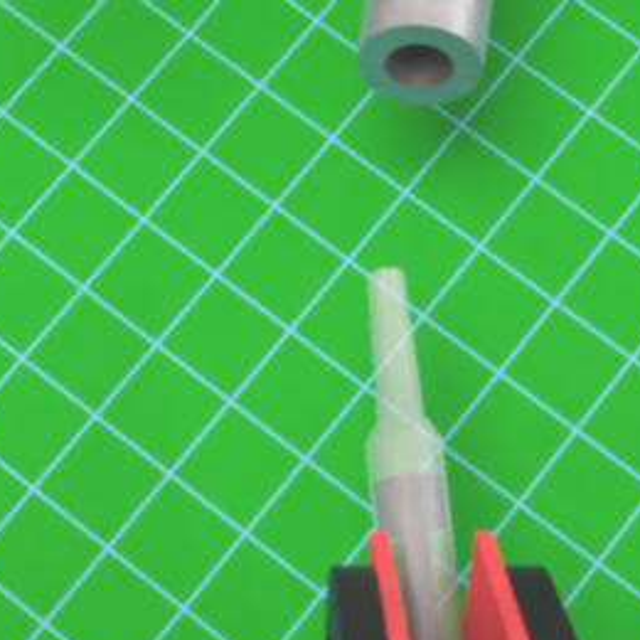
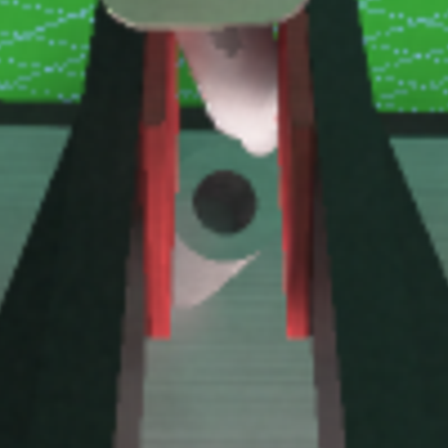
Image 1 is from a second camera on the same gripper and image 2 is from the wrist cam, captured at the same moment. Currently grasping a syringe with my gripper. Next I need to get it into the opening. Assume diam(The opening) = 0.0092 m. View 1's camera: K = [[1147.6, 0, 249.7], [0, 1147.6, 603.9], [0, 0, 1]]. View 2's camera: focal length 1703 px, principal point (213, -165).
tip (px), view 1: (385, 276)
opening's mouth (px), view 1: (419, 67)
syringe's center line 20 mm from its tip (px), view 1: (401, 422)
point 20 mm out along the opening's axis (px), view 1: (399, 207)
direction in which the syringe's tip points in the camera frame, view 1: [-0.08, -0.98, 0.17]
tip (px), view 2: (260, 136)
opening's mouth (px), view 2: (225, 202)
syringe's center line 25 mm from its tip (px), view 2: (246, 93)
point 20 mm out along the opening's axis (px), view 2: (248, 175)
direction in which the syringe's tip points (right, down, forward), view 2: [0.09, 0.36, 0.93]
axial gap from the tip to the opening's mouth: 28 mm
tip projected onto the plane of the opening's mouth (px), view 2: (227, 177)
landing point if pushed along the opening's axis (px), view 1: (413, 82)

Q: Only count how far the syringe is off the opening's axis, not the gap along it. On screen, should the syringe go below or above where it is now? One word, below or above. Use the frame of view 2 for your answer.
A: below

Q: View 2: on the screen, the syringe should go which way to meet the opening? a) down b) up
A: a

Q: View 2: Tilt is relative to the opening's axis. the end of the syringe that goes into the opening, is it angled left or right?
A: right

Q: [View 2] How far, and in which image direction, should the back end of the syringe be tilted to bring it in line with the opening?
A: 13° to the right

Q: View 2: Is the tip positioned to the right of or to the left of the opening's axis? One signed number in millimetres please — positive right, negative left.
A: 0
